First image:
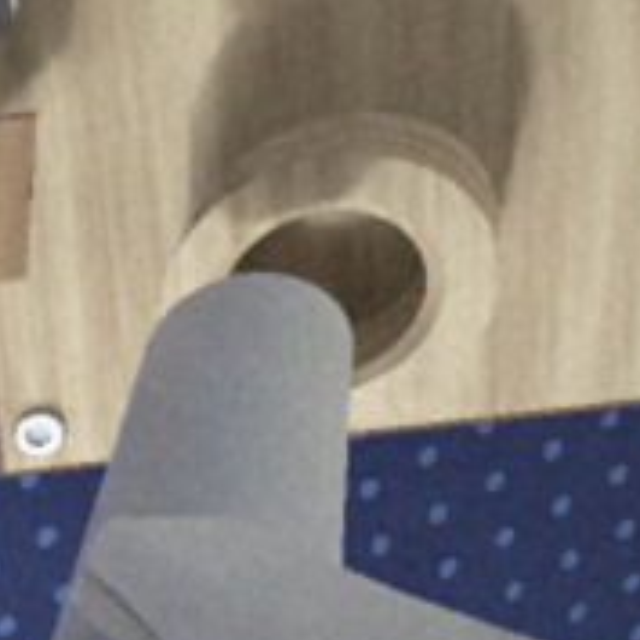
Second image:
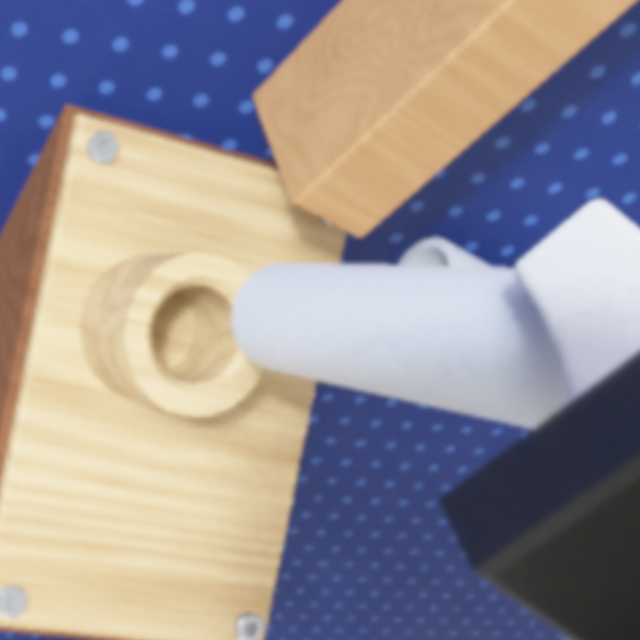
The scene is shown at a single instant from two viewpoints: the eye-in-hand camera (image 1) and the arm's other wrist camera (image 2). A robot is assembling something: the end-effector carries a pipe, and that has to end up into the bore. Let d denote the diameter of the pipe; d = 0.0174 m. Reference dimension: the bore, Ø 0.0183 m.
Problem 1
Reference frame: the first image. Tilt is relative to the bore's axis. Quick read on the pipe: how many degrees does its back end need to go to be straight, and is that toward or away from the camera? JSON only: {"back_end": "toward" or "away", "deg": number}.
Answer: {"back_end": "toward", "deg": 2.8}
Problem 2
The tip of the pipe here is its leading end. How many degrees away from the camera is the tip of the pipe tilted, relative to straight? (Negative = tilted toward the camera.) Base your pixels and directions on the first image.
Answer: -2.8°
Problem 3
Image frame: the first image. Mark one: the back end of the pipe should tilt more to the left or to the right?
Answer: left
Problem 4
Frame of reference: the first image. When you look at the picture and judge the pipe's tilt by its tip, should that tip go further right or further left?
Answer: The tip should go further right.
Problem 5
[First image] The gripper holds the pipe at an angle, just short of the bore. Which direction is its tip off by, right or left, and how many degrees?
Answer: Left, 2.2 degrees
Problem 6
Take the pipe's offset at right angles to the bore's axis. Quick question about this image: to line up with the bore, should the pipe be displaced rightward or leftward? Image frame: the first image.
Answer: It should be displaced rightward.
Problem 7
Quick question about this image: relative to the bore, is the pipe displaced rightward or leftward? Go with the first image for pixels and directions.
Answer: It's displaced leftward.
